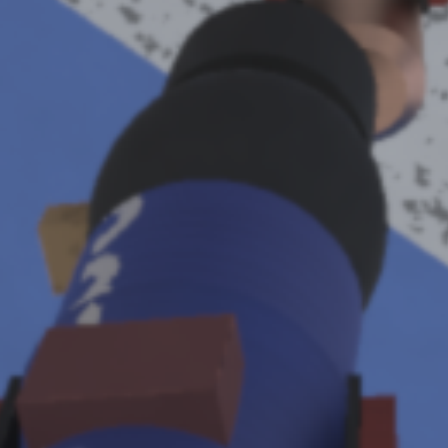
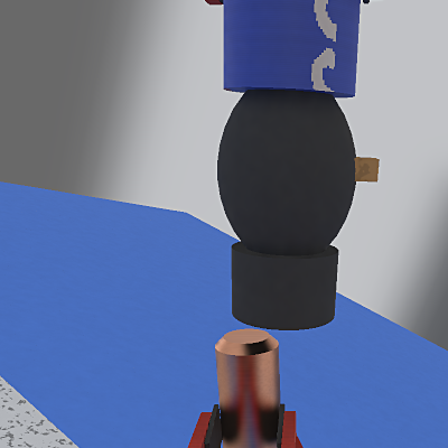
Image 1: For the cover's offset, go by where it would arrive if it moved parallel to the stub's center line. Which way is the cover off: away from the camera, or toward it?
toward
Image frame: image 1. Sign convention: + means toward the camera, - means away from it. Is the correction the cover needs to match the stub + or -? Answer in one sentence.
The correction is -.
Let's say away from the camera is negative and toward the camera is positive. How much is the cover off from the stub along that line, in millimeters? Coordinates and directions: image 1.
+1.5 mm
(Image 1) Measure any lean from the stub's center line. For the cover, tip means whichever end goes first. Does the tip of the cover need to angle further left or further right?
Further left
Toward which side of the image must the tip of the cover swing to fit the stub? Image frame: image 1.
Left
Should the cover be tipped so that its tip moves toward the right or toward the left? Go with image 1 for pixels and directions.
Its tip should move toward the left.
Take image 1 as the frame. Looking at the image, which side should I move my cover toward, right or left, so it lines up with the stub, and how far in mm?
Right, 9.1 mm
